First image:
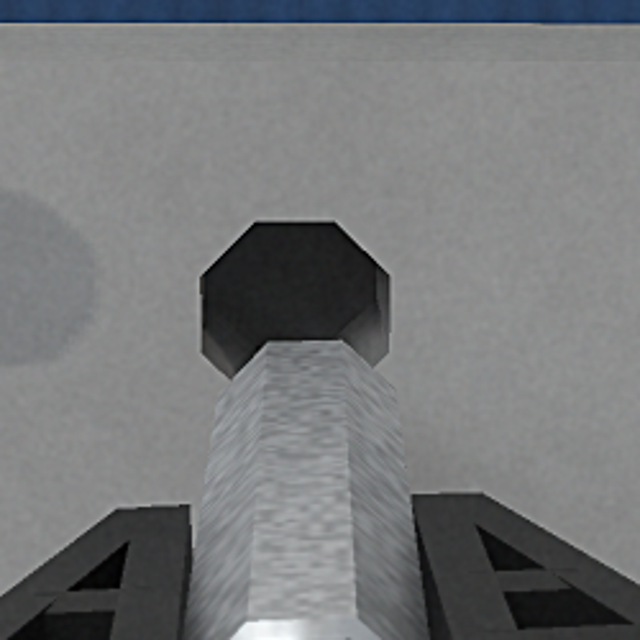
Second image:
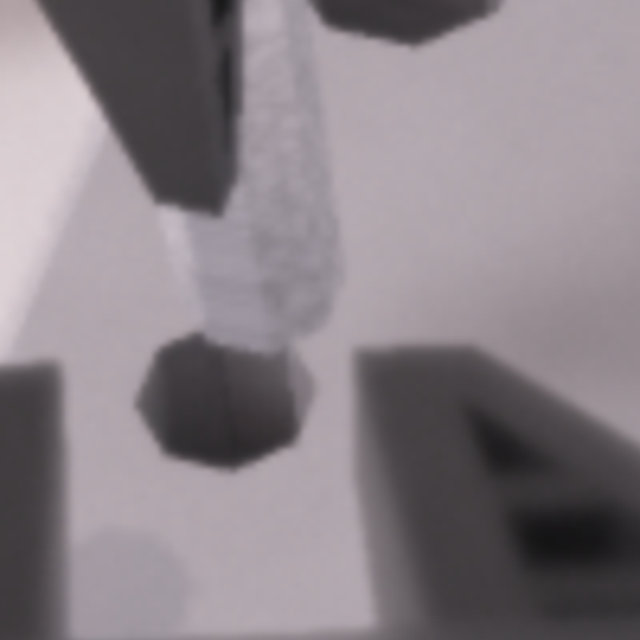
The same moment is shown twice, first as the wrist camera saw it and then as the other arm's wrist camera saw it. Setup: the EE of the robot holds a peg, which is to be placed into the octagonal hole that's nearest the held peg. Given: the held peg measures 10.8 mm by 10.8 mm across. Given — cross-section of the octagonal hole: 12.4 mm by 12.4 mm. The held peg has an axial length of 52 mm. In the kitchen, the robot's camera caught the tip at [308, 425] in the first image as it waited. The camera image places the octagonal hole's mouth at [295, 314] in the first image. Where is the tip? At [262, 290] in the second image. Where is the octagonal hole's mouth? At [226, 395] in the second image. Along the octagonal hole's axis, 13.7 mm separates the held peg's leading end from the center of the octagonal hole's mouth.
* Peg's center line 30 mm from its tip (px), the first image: [307, 580]
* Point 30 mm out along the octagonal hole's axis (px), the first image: [308, 442]
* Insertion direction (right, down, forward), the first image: [-0.07, -0.31, 0.95]
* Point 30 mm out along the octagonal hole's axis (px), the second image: [191, 139]
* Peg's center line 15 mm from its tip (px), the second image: [241, 162]
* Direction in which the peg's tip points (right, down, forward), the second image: [0.07, 0.54, 0.84]
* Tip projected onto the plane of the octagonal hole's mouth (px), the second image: [275, 402]
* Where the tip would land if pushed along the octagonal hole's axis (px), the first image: [302, 368]
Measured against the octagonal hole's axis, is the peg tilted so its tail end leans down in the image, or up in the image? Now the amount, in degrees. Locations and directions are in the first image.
Up, 1 degree
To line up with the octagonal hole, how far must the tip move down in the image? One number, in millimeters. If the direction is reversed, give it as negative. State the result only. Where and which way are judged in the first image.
-4
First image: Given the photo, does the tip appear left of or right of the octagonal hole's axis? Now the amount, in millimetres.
0 mm
